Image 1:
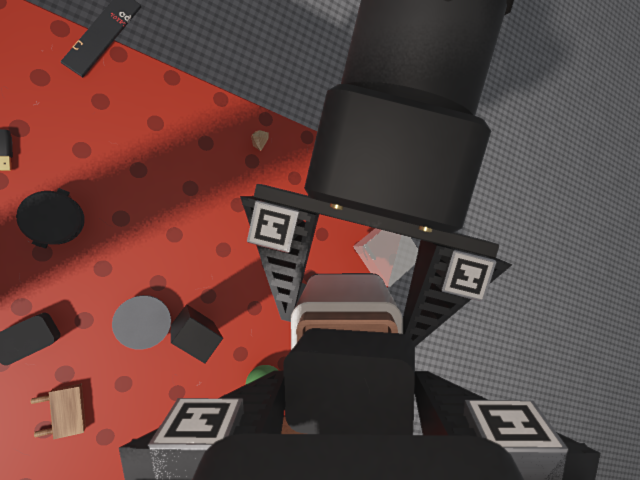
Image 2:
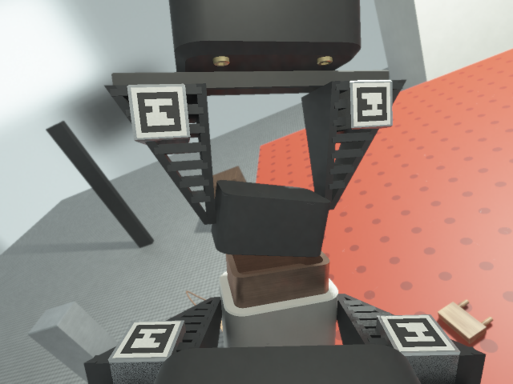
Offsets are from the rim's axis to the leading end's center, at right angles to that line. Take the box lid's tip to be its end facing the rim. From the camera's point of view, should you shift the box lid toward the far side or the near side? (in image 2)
The near side
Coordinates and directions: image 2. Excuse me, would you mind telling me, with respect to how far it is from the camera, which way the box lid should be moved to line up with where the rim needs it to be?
Nearer the camera
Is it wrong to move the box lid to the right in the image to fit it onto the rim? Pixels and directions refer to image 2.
No
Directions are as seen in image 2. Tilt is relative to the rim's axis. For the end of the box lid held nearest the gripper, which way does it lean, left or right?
right
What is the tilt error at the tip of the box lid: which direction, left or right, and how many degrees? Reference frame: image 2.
Left, 9°
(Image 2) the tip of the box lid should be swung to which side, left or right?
right
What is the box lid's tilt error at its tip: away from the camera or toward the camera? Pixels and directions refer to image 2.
The tip is off by 6° toward the camera.
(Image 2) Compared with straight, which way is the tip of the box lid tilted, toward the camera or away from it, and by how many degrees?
Toward the camera, 6°
